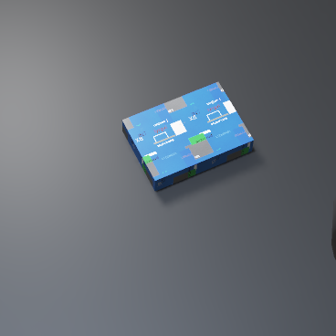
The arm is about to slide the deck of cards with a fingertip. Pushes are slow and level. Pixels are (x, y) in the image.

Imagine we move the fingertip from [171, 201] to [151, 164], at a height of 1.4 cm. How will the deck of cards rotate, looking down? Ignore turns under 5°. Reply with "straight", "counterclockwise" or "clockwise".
clockwise

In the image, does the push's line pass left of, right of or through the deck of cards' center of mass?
Left of it

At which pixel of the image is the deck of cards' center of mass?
[187, 135]

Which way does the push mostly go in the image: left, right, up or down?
up
